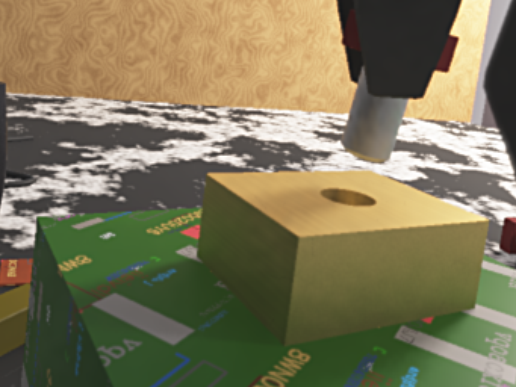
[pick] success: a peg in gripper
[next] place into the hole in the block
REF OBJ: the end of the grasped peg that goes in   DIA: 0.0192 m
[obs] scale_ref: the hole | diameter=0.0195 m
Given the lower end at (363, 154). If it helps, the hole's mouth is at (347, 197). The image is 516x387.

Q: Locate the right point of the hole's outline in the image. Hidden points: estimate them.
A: (376, 202)

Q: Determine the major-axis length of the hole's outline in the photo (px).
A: 57 px

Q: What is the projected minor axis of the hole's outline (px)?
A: 15 px

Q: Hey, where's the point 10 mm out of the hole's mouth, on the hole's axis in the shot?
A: (351, 169)

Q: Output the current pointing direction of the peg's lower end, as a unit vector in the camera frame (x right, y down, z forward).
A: [-0.24, 0.95, 0.17]

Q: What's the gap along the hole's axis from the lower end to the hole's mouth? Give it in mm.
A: 12 mm

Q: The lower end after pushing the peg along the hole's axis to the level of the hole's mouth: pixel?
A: (359, 184)

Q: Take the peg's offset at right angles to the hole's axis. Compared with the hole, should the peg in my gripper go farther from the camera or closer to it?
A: It should go closer to the camera.

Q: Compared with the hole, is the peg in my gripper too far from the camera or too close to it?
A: It's too far from the camera.

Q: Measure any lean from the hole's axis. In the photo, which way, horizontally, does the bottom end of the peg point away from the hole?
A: Left

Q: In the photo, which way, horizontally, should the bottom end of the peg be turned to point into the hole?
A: Right

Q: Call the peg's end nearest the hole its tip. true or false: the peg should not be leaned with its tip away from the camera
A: true

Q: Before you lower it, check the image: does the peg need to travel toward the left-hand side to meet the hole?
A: Yes
